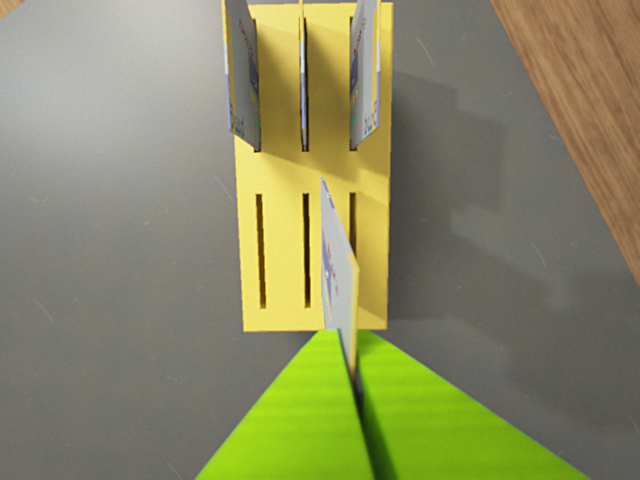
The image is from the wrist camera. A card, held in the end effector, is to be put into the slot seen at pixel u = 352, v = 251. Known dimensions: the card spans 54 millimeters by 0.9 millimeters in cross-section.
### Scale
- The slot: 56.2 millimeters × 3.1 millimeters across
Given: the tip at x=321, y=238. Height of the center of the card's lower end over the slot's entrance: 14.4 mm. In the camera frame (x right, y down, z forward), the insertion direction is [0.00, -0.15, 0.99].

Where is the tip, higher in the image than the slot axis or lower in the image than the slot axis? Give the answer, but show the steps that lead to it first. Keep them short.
Tip at x=321, y=238, slot at x=352, y=251
Gap along the axis ≈ 14.4 mm
Pushed straight in, it lands at x=320, y=234
Its miss has a component of 17.9 px toward the top of the picture
Scale that way ≈ 2.08 px/mm
Offset = 17.9 / 2.08 = 8.6 mm
=> Higher
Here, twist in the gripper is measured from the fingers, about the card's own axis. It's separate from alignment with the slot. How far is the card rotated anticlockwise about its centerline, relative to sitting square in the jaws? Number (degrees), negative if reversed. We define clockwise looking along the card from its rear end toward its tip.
0
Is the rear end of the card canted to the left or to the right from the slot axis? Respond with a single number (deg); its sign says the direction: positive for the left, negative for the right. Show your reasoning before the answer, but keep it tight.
Tip at x=321, y=238
50 mm back along its center line: x=332, y=300
If it were straight, that would be at x=329, y=268
The difference has a component of 3.6 px to the right
At about 3.6 px/mm, that's 3.6 / 3.6 = 1.0 mm
Its rear end leans asin(1.0 / 50) = 1° that way, so its tip points to the left
=> -1
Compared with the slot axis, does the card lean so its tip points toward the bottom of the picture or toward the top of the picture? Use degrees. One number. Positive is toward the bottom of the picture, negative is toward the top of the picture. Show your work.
Tip at x=321, y=238
50 mm back along its center line: x=332, y=300
If it were straight, that would be at x=329, y=268
The difference has a component of 33.8 px toward the bottom of the picture
At about 3.48 px/mm, that's 33.8 / 3.48 = 9.7 mm
Its rear end leans asin(9.7 / 50) = 11° that way, so its tip points toward the top of the picture
=> -11
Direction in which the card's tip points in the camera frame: [-0.02, -0.34, 0.94]
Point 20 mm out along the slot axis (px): x=359, y=261
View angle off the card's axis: 21°
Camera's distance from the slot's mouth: 15.4 cm
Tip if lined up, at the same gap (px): x=357, y=258
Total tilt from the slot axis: 11°
